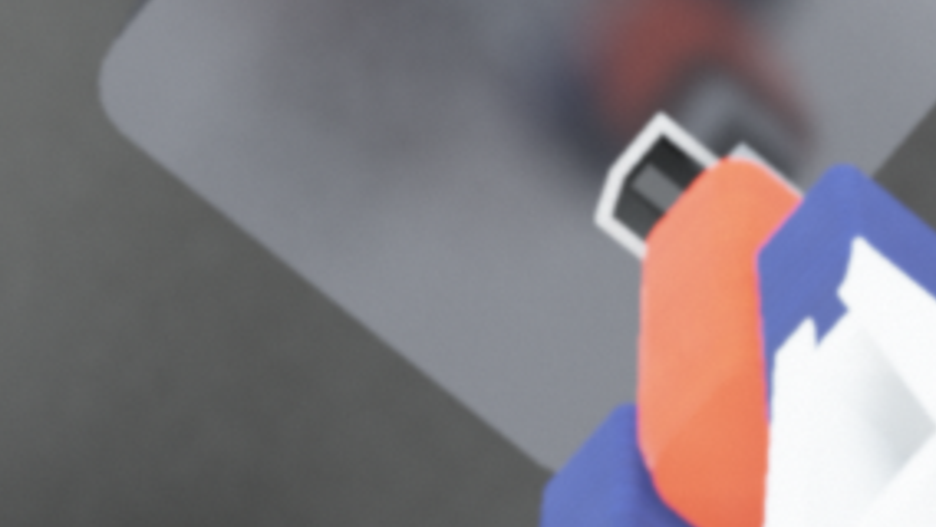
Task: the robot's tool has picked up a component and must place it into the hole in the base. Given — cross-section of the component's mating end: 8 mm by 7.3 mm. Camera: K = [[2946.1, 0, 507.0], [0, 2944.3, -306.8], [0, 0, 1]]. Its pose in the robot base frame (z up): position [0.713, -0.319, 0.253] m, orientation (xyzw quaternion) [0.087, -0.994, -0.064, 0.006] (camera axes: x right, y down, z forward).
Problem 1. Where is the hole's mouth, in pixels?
(671, 202)

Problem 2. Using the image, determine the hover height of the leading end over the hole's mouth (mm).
4.7 mm

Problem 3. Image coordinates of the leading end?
(750, 208)

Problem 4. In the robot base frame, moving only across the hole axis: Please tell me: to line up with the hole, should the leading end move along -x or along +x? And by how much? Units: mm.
+x, 5.7 mm

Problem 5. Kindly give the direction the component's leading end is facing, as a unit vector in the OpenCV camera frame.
[0.06, -0.15, 0.99]

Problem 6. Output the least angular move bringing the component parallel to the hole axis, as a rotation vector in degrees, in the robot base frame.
[2, -3, 0]

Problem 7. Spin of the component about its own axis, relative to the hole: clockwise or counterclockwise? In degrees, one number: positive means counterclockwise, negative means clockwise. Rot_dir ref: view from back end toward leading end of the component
0.0

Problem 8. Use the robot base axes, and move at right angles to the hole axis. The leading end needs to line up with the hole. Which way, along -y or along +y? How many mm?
+y, 1.9 mm

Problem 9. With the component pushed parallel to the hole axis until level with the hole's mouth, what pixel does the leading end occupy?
(745, 191)

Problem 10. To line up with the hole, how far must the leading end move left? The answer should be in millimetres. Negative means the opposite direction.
6.0

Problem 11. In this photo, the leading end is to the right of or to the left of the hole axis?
right

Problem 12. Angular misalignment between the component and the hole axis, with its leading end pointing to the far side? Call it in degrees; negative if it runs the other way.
-0.4

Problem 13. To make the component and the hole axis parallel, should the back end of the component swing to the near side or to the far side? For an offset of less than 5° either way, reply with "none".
none

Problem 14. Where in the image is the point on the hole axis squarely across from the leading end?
(674, 220)

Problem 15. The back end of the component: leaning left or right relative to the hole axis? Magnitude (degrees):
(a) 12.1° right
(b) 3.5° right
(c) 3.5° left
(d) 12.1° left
c

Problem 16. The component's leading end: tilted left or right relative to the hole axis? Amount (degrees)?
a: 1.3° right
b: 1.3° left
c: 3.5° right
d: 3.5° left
c

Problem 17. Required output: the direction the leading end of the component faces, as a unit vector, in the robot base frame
[-0.05, -0.03, -1.00]

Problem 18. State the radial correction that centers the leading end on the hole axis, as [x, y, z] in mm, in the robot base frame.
[5.7, 1.9, 0.0]
